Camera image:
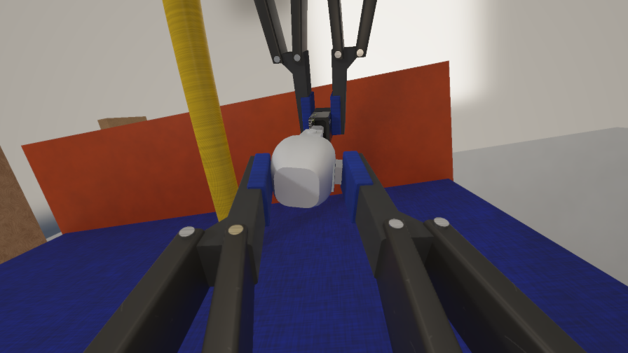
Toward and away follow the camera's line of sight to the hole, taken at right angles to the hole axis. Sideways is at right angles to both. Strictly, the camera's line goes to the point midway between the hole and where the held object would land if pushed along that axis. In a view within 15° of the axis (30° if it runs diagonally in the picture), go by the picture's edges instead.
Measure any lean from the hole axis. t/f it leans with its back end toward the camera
false

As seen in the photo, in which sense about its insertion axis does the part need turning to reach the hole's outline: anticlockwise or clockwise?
anticlockwise

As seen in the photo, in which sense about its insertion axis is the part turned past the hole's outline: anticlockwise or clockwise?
clockwise

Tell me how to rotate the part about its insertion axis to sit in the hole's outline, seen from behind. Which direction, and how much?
Counterclockwise, 4 degrees
